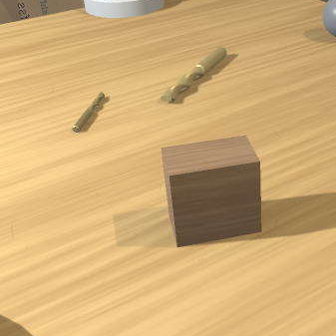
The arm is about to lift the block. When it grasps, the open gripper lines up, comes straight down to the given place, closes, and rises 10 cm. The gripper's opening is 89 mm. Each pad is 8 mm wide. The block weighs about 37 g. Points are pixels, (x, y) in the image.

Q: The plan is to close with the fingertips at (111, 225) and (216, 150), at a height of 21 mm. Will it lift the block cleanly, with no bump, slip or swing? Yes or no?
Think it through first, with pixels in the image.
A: Way in: clear.
The fingers overlap it by 25 mm from their tips.
They only catch its edge, so the first finger pushes it aside.
Answer: No
